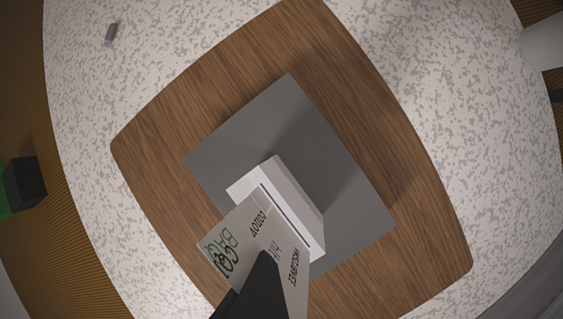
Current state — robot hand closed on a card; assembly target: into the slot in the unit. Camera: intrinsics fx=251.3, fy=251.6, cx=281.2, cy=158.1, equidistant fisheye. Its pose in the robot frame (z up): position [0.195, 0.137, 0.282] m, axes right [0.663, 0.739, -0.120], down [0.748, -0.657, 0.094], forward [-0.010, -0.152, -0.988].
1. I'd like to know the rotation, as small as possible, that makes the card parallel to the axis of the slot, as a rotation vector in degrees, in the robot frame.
[0, 0, 0]

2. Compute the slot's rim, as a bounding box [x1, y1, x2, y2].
[260, 184, 309, 246]

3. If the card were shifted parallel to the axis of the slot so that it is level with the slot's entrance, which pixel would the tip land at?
(285, 216)

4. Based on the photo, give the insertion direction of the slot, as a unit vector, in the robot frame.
[0.00, 0.00, -1.00]

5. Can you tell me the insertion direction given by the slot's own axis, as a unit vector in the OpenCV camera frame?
[0.12, -0.09, 0.99]

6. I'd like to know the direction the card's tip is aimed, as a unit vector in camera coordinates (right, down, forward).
[0.12, -0.09, 0.99]

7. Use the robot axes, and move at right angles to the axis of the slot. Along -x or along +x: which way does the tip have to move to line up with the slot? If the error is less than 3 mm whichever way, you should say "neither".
neither

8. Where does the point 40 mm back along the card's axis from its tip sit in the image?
(274, 248)

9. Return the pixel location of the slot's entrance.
(285, 216)
